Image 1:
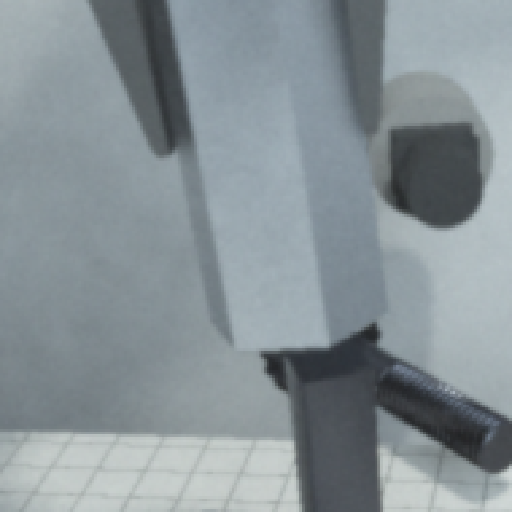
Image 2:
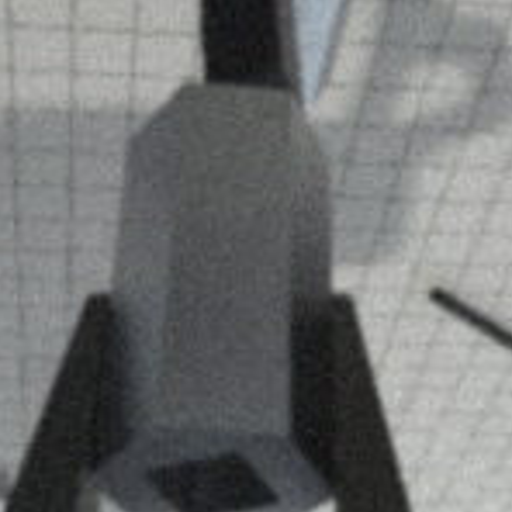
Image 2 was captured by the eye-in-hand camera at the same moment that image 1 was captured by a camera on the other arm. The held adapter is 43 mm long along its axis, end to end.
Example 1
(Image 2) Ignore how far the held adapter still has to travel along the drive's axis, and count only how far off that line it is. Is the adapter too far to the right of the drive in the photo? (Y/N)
N
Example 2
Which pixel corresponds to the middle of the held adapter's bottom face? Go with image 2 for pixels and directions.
(229, 148)
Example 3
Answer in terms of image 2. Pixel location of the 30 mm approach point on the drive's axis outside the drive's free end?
(270, 326)
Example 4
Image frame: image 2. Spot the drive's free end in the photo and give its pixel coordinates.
(255, 105)
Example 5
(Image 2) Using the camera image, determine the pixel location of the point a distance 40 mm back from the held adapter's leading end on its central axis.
(213, 460)
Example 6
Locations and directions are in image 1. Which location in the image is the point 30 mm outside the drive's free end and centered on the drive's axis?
(309, 125)
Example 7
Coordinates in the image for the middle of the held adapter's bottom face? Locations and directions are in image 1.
(299, 320)
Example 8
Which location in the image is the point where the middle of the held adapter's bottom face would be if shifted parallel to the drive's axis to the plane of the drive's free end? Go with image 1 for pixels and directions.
(303, 363)
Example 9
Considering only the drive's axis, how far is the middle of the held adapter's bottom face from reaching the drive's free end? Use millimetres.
6.0 mm
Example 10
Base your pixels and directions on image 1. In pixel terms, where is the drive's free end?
(328, 361)
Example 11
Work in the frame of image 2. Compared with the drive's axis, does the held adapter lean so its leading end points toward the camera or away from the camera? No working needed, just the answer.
away
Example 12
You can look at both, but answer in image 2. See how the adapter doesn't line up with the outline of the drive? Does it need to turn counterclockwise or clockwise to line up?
clockwise
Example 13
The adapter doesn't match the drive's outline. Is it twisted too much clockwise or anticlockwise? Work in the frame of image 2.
anticlockwise
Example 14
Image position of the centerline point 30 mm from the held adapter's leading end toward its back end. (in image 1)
(258, 70)
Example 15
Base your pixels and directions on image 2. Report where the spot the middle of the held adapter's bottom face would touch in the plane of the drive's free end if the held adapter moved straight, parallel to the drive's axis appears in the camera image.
(227, 108)
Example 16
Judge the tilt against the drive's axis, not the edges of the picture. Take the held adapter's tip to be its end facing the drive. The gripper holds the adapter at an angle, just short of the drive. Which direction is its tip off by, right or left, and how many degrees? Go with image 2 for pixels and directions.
Right, 4 degrees
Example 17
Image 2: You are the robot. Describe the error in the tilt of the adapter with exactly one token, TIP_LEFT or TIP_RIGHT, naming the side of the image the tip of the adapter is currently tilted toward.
TIP_RIGHT
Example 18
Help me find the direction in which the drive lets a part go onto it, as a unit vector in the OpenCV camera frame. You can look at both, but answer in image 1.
[0.03, 0.83, 0.55]
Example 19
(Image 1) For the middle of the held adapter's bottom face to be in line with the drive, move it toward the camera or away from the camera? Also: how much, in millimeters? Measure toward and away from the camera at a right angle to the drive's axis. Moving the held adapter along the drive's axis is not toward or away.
away, 0.1 mm
